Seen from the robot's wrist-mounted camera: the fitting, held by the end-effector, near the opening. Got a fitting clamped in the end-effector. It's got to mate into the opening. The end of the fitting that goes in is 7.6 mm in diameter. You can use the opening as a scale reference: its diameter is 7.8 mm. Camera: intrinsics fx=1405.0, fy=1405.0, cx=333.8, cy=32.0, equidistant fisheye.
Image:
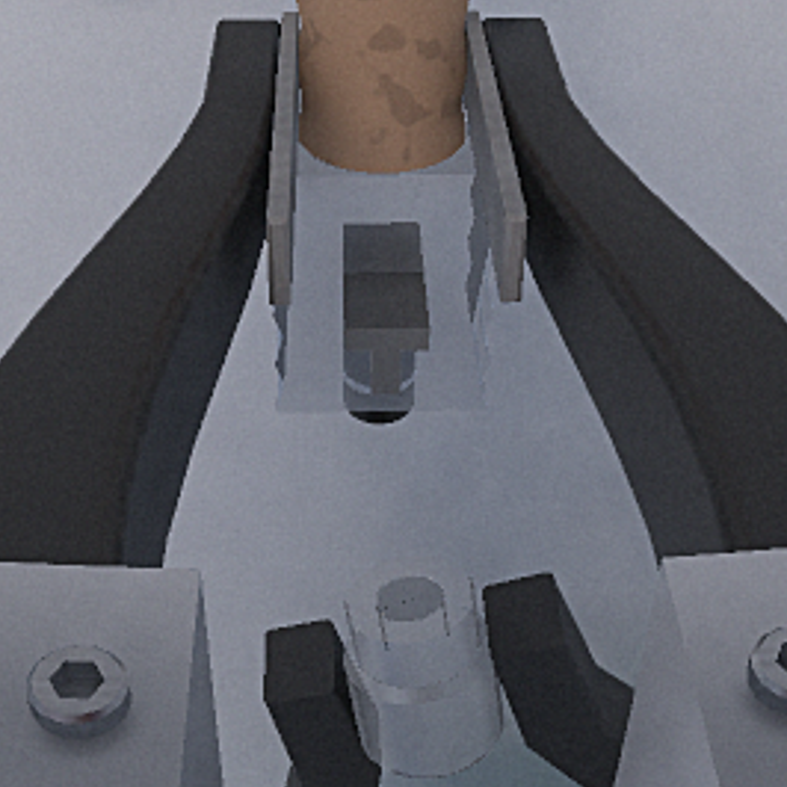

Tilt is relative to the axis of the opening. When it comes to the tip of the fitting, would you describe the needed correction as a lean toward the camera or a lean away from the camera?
Toward
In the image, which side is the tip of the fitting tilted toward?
Left
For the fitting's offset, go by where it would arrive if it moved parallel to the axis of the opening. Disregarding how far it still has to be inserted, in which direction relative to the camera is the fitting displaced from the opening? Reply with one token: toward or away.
away
